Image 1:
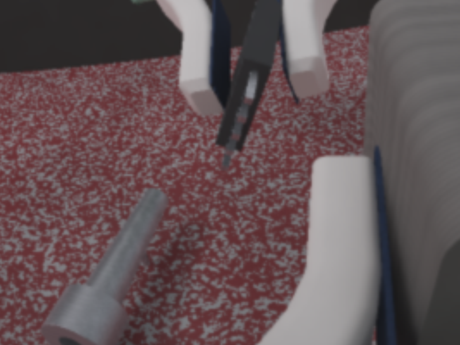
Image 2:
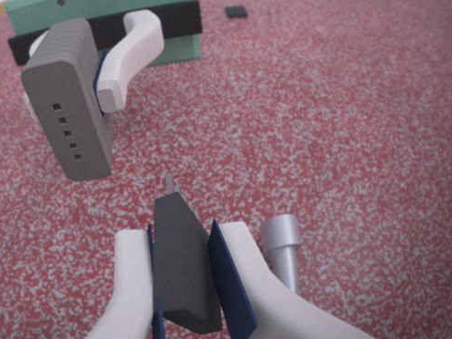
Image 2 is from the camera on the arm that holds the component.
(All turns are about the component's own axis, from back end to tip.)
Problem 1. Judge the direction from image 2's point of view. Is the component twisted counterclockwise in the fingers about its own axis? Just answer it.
yes
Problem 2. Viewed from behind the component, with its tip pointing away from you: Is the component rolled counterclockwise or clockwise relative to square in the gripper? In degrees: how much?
counterclockwise, 31°
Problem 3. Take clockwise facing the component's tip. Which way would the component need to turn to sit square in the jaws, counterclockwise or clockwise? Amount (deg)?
counterclockwise, 31°
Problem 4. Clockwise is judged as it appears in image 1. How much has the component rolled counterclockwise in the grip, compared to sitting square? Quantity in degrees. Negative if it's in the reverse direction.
-31
